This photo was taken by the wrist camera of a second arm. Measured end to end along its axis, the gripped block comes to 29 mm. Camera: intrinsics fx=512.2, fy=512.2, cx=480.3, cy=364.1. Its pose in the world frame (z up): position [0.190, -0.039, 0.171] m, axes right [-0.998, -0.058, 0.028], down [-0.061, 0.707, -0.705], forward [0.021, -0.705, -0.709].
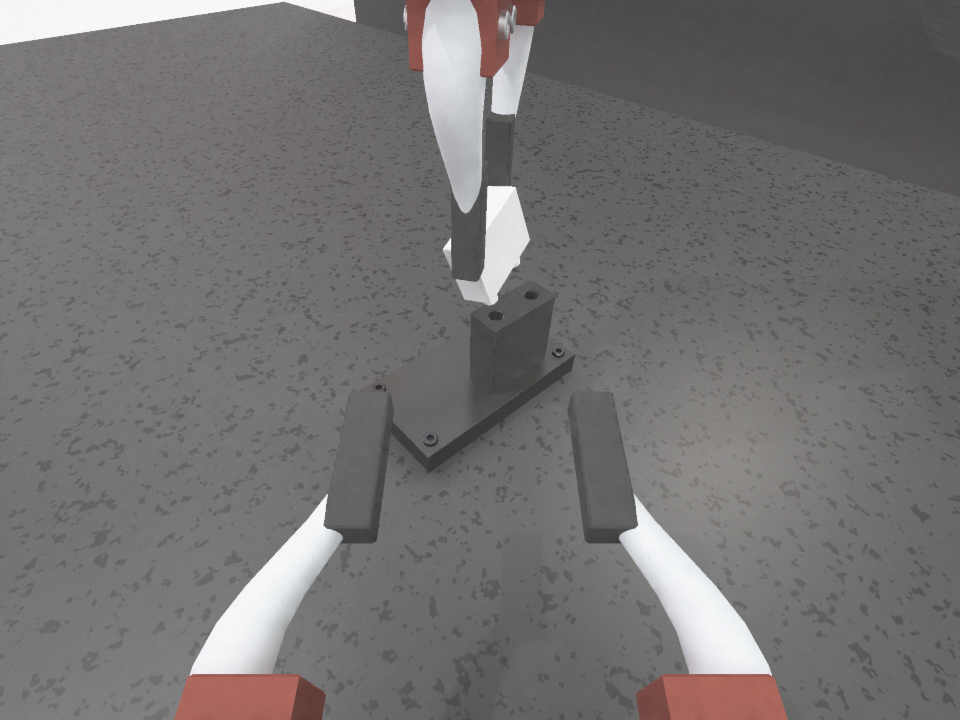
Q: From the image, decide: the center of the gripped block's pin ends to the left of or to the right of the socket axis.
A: left
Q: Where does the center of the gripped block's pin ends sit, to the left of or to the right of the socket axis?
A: left
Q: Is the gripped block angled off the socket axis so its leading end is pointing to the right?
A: yes
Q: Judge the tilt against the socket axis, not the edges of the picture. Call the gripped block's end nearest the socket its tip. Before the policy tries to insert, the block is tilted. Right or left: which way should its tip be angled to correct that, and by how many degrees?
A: Left, 17.7 degrees
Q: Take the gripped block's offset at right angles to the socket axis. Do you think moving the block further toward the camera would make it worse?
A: Yes
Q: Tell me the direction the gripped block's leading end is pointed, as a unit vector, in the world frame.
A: [-0.31, -0.10, -0.95]
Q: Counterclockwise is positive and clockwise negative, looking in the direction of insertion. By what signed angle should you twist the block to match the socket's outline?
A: -19.5°
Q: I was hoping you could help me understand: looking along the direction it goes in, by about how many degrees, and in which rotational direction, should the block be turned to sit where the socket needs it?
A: 19.5° clockwise
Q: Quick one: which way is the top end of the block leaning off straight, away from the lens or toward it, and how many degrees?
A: Toward the lens, 6.8°
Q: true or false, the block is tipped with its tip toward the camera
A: false
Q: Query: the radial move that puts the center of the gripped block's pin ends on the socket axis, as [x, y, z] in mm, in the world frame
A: [-5.1, -3.7, 0.0]
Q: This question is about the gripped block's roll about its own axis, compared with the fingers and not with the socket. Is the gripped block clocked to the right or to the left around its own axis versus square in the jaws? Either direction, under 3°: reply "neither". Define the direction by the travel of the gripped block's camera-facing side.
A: left
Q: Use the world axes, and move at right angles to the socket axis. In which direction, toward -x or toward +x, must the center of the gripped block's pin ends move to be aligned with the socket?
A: -x
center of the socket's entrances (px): (514, 304)
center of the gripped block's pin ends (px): (502, 282)
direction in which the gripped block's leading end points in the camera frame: [0.29, 0.61, 0.74]
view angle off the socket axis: 51.8°
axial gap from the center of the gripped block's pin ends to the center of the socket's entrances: 13 mm
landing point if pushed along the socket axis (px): (500, 309)
